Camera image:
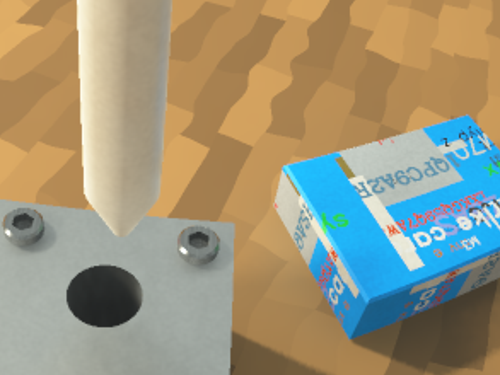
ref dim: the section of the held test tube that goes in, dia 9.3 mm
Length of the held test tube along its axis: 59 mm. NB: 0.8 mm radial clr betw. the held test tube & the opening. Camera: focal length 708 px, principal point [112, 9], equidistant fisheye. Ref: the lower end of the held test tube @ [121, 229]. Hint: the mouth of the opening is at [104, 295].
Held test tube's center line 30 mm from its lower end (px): [124, 46]
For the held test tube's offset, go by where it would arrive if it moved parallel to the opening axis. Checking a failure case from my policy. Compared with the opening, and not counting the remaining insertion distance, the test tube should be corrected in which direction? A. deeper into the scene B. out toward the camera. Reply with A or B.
B
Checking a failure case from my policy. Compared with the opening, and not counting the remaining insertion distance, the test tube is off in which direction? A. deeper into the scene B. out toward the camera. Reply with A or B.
A
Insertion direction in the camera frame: [0.00, 0.83, 0.56]
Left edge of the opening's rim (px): [66, 295]
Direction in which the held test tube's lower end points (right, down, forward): [0.00, 0.83, 0.56]
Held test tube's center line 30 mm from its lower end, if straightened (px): [124, 46]
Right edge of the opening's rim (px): [142, 295]
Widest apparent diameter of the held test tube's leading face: 18 px
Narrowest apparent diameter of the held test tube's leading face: 14 px
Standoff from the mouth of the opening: 13.3 mm
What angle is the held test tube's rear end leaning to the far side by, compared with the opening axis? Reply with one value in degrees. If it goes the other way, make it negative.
0
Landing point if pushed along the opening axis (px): [120, 286]
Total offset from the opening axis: 2.9 mm
